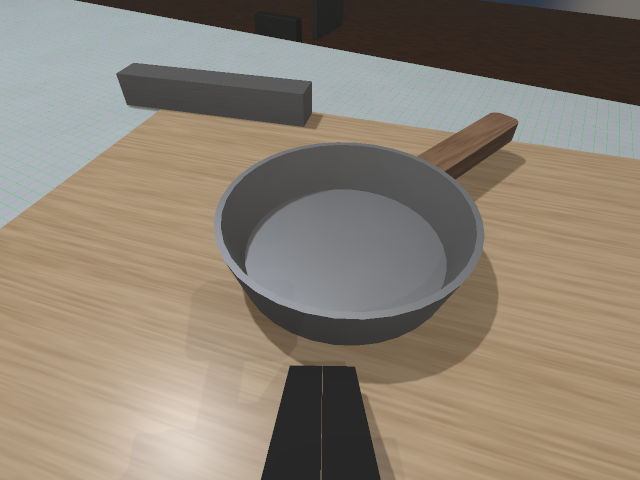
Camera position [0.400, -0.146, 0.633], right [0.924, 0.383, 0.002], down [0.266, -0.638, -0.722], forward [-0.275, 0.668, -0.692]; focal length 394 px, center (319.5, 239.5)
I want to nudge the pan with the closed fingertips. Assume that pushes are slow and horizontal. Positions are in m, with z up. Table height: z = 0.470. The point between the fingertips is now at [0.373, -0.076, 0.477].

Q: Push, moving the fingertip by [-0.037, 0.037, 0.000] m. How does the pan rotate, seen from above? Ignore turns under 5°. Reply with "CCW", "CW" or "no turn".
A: CW

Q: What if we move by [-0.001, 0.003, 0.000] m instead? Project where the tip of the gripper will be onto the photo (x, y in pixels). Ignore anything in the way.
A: [323, 381]
